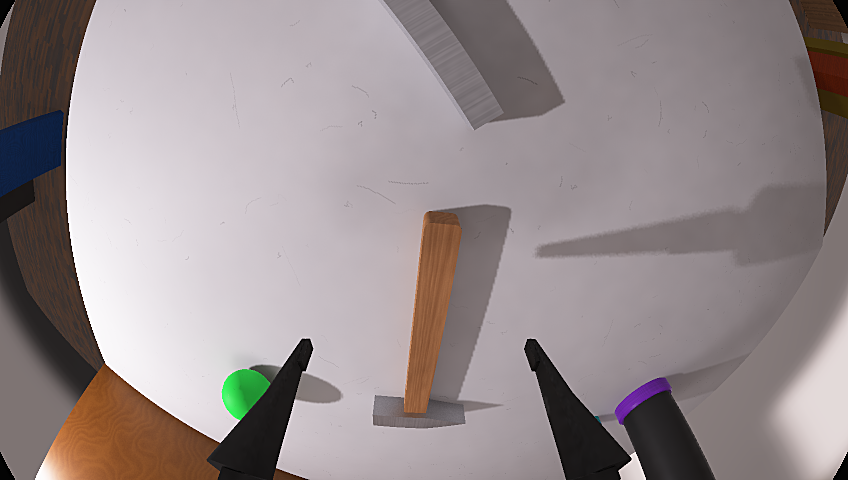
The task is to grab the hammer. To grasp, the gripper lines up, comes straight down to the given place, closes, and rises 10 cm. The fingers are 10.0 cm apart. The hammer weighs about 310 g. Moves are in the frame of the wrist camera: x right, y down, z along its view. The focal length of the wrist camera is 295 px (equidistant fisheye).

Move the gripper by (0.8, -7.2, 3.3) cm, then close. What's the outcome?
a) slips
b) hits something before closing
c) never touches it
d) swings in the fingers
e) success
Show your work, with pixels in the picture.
Open fingertips: (344, 198) and (522, 199)
Their height above the table: 0.4 cm
Way in: clear.
Between the pads: nothing. They close 0.6 cm to the side of it.
Answer: c
